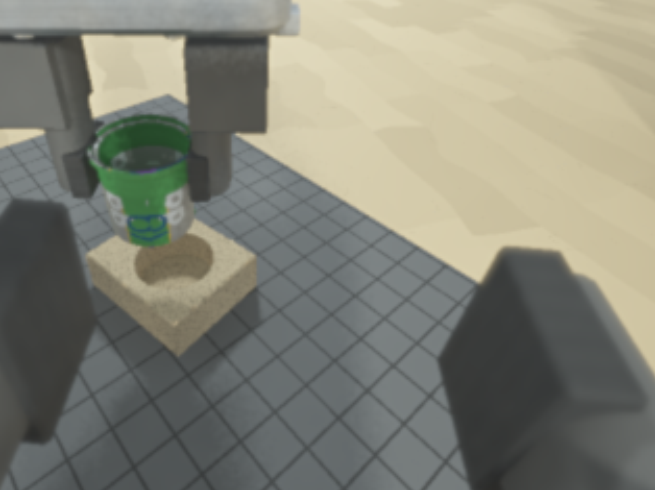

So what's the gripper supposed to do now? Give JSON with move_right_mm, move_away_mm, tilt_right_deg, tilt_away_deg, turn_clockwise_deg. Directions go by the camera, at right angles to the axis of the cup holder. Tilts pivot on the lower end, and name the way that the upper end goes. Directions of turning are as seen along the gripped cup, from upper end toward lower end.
{"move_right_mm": 5.2, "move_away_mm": 3.4, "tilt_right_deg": 0, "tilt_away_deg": 4, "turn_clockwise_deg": 0}
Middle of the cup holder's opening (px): (174, 258)
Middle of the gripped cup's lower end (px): (153, 216)
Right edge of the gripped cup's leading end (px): (194, 210)
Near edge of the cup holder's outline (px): (179, 288)
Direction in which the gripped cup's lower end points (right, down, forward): [-0.01, 0.78, 0.62]
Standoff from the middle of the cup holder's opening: 25.0 mm
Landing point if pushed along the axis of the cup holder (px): (161, 267)
